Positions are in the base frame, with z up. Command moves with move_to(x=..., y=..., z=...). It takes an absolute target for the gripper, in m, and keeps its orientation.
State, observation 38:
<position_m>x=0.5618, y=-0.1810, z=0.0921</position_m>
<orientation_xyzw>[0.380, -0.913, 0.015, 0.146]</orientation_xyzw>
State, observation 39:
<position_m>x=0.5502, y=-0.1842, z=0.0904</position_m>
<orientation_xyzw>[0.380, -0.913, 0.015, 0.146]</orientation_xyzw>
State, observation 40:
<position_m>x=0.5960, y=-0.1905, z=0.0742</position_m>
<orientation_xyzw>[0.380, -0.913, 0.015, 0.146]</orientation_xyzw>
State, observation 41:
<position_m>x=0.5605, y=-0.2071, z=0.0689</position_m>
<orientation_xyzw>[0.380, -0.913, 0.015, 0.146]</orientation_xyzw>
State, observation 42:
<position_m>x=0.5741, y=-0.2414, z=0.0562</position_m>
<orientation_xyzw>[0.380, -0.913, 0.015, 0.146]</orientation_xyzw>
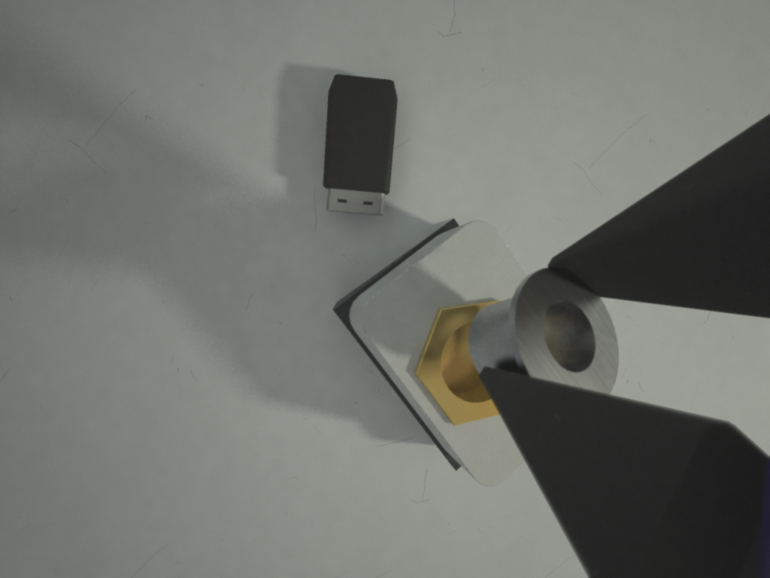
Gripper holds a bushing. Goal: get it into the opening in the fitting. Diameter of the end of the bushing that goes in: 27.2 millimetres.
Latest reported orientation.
[0.380, -0.913, 0.015, 0.146]
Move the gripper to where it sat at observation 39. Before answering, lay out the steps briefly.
Now at x=0.5741, y=-0.2414, z=0.0562
Move by x=-0.0239, y=0.0572, z=0.0342
x: 0.5741 - 0.0239 = 0.5502
y: -0.2414 + 0.0572 = -0.1842
z: 0.0562 + 0.0342 = 0.0904
So: move_to(x=0.5502, y=-0.1842, z=0.0904)
